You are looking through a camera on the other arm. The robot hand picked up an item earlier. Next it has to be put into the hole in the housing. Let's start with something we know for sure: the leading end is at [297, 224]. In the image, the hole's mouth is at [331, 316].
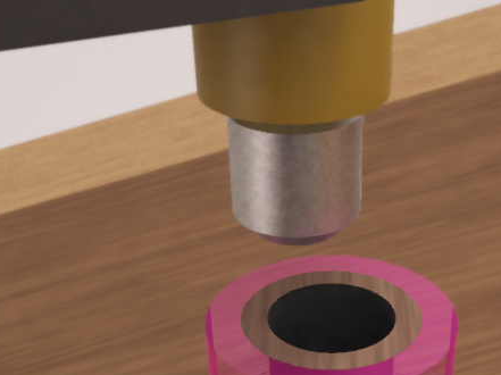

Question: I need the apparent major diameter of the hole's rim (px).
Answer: 128 px
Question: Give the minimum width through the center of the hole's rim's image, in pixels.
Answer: 70 px
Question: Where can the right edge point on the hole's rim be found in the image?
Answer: [395, 316]
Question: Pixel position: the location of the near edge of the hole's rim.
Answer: [332, 353]
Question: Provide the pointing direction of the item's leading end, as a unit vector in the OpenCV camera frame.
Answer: [0.00, 0.83, 0.56]
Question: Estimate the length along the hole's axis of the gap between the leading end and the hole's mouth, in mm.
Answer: 8.7 mm
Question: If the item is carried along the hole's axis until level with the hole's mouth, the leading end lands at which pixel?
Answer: [298, 297]
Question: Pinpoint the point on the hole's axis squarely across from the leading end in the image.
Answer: [331, 241]
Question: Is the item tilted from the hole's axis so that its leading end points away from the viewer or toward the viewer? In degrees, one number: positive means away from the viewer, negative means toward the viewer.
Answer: 0
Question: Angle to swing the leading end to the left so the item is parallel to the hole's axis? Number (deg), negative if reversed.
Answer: 0
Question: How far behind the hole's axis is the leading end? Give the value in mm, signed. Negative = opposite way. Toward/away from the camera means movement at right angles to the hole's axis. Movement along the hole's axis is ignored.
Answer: 3.7
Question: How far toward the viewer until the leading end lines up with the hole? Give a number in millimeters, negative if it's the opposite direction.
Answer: 3.7
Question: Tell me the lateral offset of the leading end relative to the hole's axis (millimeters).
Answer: 5.1 mm
